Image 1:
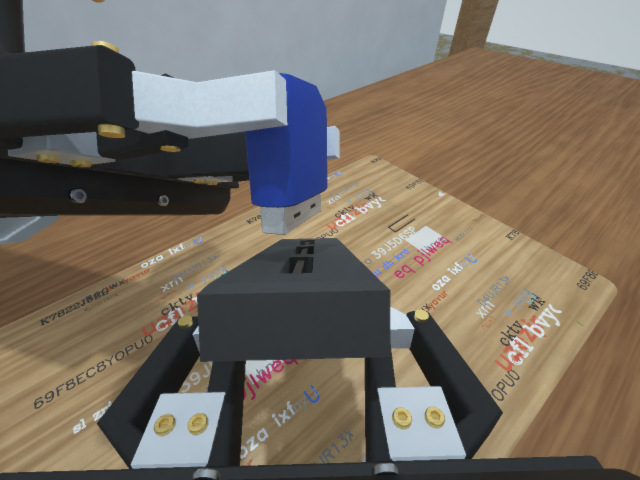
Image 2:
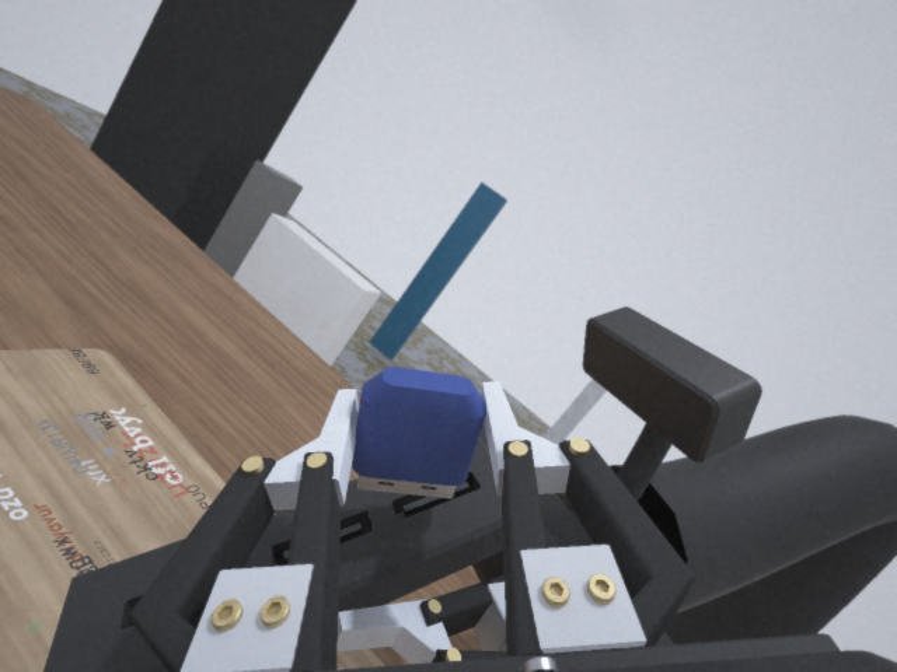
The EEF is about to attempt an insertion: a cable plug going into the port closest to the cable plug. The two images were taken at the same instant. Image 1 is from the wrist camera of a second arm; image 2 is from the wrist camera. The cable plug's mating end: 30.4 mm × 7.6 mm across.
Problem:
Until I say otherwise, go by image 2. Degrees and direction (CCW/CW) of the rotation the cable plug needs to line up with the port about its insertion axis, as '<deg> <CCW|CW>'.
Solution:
20.6 CCW
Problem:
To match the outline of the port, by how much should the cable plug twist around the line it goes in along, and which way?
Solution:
Anticlockwise, 20.6°.
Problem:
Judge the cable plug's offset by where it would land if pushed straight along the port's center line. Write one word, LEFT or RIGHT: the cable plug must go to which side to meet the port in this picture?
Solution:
RIGHT
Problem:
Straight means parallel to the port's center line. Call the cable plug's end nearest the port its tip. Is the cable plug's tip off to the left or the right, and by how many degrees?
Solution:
The left, 13.7°
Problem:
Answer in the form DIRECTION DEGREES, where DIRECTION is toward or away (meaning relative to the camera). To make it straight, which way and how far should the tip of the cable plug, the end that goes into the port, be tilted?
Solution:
away 4.1
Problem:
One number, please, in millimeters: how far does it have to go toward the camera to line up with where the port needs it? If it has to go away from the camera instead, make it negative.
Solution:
-5 mm
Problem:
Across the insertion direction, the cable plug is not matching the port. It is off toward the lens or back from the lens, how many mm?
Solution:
Toward the lens, 5 mm.
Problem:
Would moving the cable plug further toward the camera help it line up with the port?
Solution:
No
